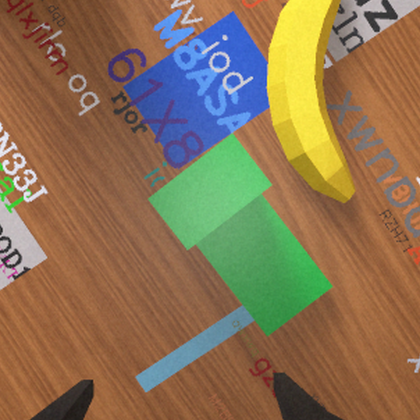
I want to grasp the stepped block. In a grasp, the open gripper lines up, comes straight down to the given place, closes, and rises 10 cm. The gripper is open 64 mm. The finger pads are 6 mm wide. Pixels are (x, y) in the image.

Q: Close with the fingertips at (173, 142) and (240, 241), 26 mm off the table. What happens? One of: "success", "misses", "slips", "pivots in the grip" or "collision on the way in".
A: success
